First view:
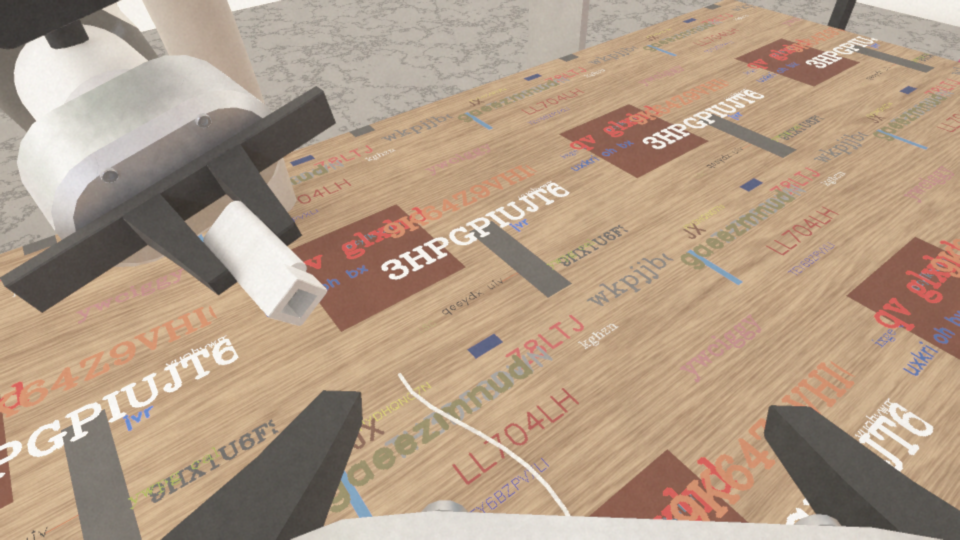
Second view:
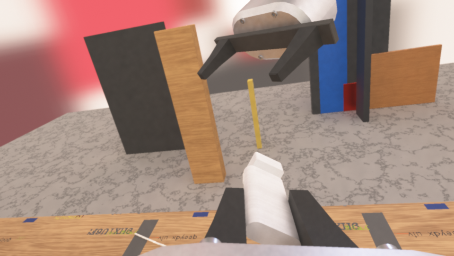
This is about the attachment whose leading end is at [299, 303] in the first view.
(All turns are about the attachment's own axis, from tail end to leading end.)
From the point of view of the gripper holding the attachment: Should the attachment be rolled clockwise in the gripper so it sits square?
No

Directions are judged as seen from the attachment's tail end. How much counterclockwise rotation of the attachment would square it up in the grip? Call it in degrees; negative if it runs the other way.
25

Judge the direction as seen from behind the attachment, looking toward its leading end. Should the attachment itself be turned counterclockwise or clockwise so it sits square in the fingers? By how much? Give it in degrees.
25° counterclockwise
